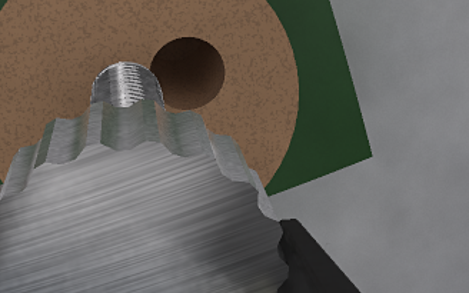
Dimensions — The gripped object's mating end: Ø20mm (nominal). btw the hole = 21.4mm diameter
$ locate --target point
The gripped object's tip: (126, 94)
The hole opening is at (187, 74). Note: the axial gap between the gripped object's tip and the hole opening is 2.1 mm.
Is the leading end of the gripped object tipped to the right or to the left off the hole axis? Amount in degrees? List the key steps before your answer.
Leading end at (126, 94)
50 mm back along its center line: (128, 167)
If it were straight, that would be at (128, 167)
The difference has a component of 0.0 px to the right
At about 4.75 px/mm, that's 0.0 / 4.75 = 0.0 mm
Its back end leans asin(0.0 / 50) = 0° that way
Answer: 0°

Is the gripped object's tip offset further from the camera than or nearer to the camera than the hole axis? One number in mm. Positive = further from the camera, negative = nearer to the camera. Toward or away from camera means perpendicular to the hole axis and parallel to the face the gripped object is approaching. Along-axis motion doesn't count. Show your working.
Leading end at (126, 94), hole at (187, 74)
Gap along the axis ≈ 2.1 mm
Pushed straight in, it lands at (126, 91)
Its miss has a component of 7.1 px further from the camera
Scale that way ≈ 3.4 px/mm
Offset = 7.1 / 3.4 = 2.1 mm
Answer: 2.1

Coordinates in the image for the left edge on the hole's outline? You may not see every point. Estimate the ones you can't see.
(149, 80)

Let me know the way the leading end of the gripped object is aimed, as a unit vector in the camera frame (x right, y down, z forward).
[-0.02, -0.19, 0.98]

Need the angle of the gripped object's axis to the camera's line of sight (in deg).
18°
